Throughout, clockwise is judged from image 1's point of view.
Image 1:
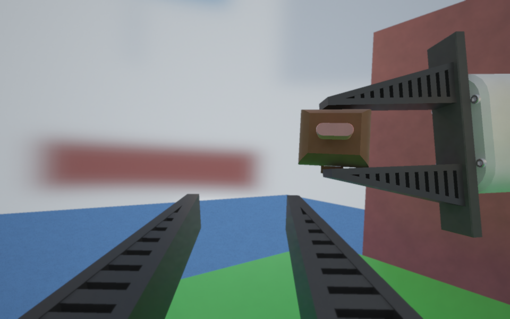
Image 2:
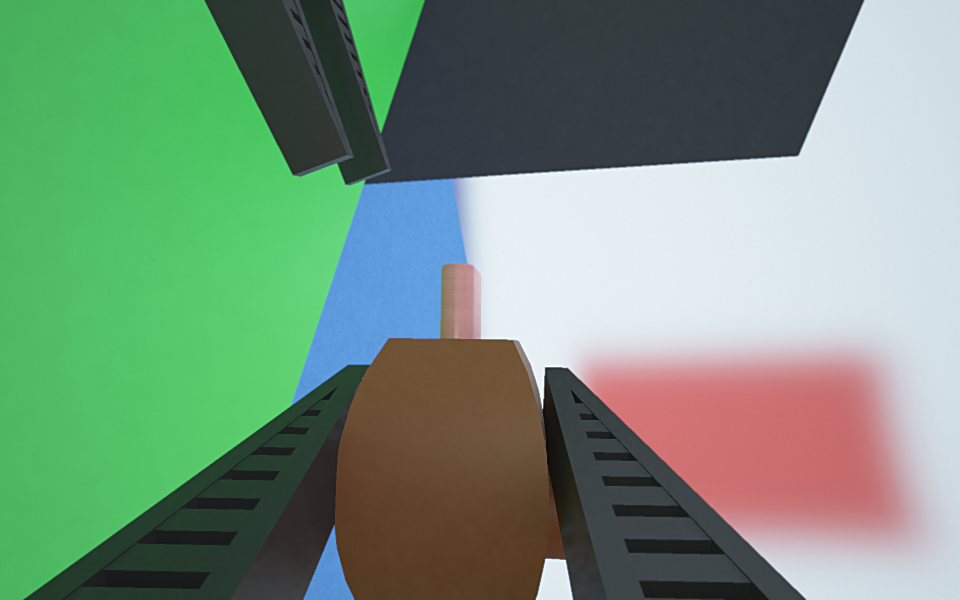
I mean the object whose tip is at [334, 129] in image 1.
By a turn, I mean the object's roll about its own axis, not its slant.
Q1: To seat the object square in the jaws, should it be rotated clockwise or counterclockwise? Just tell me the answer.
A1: counterclockwise
